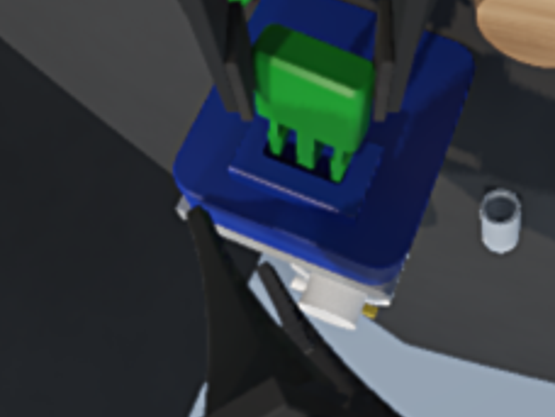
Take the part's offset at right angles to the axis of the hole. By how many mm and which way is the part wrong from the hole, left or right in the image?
1.1 mm right

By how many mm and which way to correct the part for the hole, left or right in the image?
1.1 mm left

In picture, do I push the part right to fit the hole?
No

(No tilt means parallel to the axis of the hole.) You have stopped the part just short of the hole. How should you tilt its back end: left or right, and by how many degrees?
Left, 1.9°

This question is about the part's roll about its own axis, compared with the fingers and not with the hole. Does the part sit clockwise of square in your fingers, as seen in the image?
Yes

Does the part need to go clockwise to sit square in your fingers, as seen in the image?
No

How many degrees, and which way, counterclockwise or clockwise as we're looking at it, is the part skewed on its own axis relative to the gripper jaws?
25.1 degrees clockwise

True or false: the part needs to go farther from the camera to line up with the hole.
True

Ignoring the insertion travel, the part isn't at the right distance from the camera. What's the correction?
Move it farther from the camera.

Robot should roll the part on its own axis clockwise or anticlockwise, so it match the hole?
anticlockwise

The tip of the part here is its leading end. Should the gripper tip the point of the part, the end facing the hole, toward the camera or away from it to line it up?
Away from it
